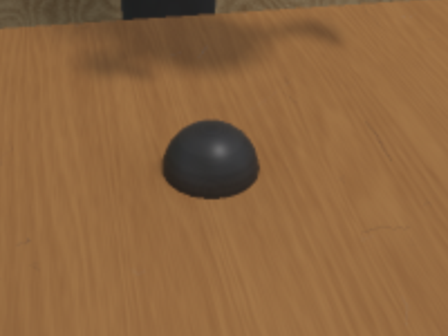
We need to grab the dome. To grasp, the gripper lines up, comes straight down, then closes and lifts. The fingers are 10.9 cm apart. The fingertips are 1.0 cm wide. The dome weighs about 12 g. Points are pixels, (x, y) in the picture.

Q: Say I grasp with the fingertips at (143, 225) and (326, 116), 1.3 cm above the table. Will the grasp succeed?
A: No
